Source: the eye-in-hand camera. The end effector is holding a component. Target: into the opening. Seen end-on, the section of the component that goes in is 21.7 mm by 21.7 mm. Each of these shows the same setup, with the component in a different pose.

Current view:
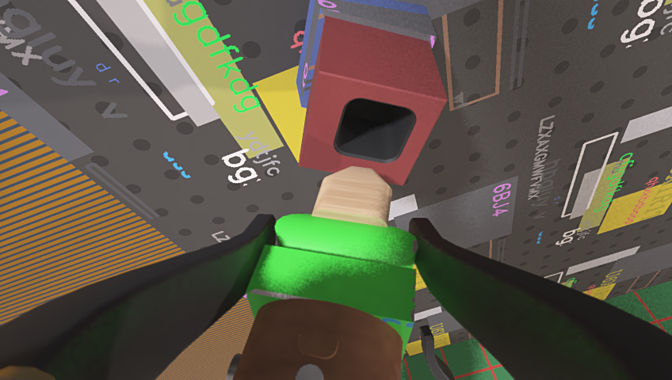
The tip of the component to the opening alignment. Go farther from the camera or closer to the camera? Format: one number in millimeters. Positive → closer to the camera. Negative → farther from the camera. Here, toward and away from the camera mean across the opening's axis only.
12.4
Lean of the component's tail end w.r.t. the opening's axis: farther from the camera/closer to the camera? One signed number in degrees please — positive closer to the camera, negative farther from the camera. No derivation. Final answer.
3
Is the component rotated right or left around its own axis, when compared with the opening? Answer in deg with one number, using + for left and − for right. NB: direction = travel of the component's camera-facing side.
13
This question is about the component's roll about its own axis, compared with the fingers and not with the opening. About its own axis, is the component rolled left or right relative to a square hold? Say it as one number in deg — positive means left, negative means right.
0
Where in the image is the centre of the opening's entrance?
[373, 133]
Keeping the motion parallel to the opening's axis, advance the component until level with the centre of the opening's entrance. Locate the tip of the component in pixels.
[360, 161]
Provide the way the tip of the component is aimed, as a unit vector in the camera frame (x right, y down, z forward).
[0.19, -0.68, 0.71]
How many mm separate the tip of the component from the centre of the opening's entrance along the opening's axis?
8.4 mm

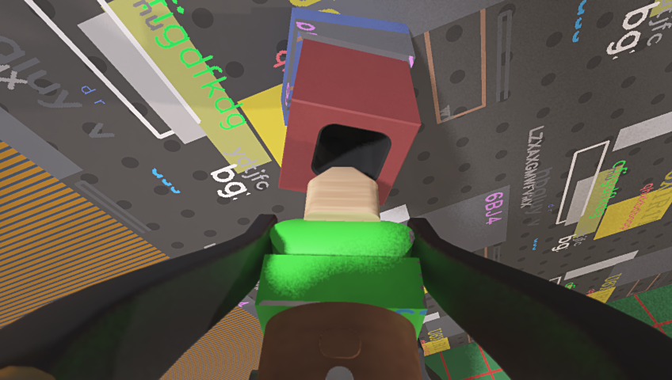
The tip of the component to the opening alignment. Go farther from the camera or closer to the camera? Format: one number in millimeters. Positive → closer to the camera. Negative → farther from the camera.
7.0
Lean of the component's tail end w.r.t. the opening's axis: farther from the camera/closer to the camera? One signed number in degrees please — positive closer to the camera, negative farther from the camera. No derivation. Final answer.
3
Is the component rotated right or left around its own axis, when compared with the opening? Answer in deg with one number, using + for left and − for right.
12
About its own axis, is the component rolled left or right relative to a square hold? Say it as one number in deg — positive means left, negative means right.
0
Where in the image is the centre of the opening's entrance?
[350, 156]
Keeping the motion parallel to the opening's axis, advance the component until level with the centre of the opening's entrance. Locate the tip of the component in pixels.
[342, 171]
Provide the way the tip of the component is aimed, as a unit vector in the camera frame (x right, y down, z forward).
[0.02, -0.69, 0.73]
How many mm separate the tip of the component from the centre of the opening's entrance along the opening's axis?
3.0 mm

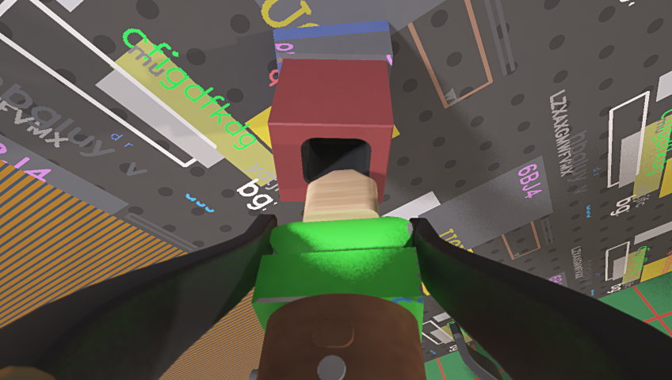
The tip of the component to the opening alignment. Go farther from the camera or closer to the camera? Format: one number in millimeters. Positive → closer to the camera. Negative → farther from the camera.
1.6
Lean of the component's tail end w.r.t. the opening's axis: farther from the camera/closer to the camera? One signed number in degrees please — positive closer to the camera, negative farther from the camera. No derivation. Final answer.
8
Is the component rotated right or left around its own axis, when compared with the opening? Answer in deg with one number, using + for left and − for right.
7
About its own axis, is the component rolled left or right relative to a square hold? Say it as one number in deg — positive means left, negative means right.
7
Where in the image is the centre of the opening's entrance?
[336, 164]
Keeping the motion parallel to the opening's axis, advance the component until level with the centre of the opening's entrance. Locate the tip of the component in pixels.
[344, 167]
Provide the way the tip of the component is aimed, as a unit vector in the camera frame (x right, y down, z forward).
[0.03, -0.64, 0.77]
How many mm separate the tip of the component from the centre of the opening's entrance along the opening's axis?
6.4 mm

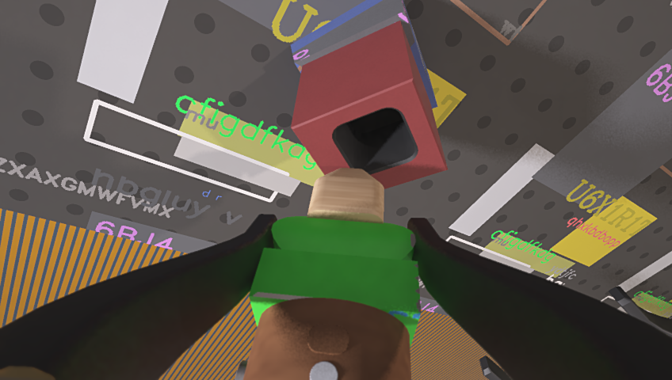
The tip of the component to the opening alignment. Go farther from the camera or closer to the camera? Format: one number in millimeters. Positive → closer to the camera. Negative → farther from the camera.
11.3
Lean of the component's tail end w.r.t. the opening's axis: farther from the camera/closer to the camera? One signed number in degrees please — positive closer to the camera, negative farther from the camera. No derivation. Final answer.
4
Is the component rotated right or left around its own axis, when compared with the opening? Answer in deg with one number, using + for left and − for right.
-27
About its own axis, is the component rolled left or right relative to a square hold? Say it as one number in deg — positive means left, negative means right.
0
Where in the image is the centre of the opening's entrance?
[375, 144]
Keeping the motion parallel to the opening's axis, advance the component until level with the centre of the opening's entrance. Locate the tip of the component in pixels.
[351, 170]
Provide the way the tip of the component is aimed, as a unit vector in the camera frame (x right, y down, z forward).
[0.10, -0.67, 0.74]
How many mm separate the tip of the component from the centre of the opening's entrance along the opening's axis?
4.3 mm

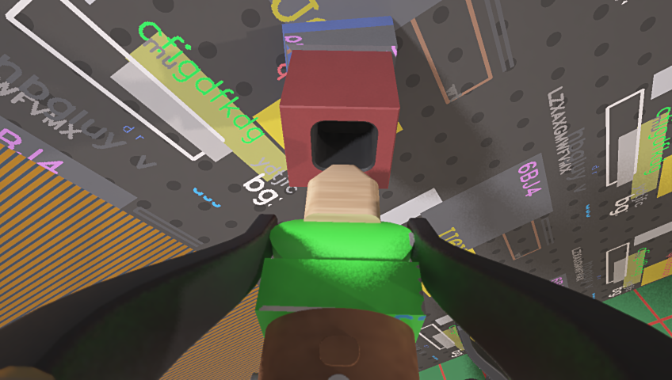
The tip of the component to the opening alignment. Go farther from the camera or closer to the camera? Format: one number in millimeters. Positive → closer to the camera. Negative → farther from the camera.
0.0
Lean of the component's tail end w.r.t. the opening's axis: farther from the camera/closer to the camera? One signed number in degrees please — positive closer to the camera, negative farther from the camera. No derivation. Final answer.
0
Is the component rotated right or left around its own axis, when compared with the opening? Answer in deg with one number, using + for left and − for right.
0
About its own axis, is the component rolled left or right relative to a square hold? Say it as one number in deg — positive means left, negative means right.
0
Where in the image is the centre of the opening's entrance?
[343, 147]
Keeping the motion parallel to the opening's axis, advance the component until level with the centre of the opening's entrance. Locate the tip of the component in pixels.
[343, 147]
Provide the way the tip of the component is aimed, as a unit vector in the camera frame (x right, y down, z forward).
[0.03, -0.72, 0.69]
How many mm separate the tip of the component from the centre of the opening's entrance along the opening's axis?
14.4 mm

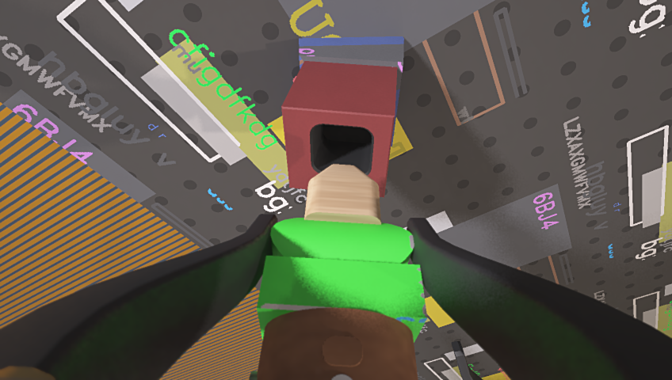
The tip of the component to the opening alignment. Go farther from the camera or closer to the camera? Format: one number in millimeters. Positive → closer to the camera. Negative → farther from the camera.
-4.0
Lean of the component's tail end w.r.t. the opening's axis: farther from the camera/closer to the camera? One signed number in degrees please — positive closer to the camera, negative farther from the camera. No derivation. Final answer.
-3
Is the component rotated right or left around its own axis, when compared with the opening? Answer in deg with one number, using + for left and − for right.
-4
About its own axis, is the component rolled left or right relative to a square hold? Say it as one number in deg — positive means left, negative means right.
-4
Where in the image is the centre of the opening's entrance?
[341, 152]
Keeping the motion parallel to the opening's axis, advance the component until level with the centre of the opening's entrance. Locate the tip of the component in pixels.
[348, 145]
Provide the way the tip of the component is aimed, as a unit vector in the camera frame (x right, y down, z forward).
[0.03, -0.72, 0.69]
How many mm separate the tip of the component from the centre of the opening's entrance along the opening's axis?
17.9 mm

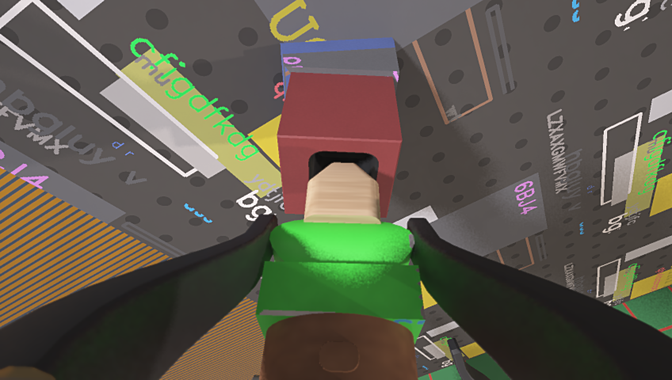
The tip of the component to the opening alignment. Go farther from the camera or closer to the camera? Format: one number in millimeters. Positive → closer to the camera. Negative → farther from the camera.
-5.4
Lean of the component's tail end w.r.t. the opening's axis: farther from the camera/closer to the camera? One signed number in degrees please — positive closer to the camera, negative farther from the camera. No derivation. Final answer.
-2
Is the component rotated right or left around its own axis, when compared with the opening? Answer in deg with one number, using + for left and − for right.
2
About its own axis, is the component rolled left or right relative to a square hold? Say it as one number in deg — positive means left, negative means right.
0
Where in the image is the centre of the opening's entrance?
[342, 177]
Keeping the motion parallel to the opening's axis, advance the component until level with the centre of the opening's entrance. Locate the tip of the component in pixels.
[343, 166]
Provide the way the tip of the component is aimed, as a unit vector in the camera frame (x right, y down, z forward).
[0.03, -0.75, 0.66]
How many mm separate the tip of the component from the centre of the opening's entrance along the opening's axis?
3.1 mm
